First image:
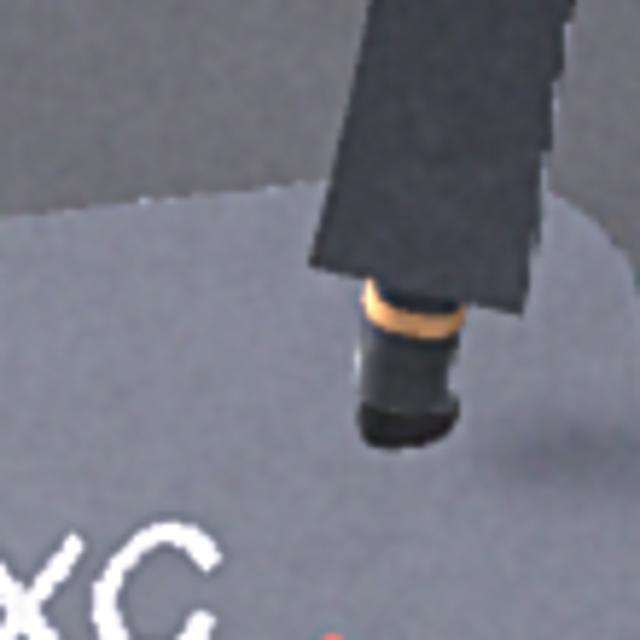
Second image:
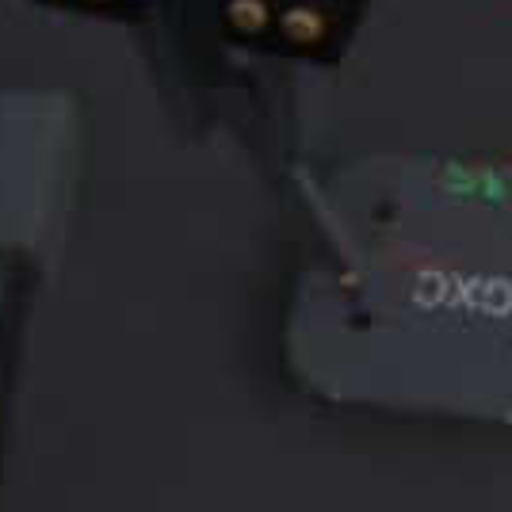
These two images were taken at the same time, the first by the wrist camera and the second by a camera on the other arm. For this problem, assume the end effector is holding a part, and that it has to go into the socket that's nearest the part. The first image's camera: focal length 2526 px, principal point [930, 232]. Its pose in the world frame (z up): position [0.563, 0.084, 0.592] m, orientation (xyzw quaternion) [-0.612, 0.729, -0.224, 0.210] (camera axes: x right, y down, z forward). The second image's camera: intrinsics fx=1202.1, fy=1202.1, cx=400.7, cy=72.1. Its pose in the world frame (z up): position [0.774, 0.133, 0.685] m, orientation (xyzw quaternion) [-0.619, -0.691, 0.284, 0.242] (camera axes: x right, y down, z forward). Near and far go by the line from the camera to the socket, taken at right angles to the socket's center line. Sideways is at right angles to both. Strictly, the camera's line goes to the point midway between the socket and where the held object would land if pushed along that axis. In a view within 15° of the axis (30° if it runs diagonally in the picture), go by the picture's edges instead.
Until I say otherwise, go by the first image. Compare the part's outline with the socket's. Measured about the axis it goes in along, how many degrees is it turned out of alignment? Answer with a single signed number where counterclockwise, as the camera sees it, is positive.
-12 degrees
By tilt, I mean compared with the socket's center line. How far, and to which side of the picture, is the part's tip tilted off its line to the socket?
17° to the left
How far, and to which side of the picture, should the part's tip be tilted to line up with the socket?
17° to the right
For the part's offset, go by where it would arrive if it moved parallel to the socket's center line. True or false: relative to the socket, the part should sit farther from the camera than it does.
True
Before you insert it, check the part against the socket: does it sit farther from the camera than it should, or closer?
Closer
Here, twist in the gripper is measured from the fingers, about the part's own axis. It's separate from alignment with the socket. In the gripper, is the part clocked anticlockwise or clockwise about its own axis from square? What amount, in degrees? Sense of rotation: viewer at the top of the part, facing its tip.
Clockwise, 4°
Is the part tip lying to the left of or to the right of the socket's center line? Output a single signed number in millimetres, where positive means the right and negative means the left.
+0.1
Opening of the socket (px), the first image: [407, 414]
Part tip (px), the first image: [400, 387]
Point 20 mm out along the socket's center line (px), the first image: [326, 203]
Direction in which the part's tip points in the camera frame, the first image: [-0.26, 0.59, 0.76]
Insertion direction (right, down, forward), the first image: [0.03, 0.58, 0.81]
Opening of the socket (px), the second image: [359, 318]
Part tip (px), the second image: [356, 298]
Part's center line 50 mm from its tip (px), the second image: [262, 136]
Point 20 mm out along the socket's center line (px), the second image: [355, 262]
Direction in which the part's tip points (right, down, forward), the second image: [0.31, 0.69, 0.65]
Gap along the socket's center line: 5.1 mm
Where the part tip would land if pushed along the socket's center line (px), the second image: [357, 312]
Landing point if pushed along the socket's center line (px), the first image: [418, 436]
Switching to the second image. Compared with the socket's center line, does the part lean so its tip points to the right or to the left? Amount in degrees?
Right, 17°
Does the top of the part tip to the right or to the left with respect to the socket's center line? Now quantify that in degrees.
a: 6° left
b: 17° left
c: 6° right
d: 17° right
b
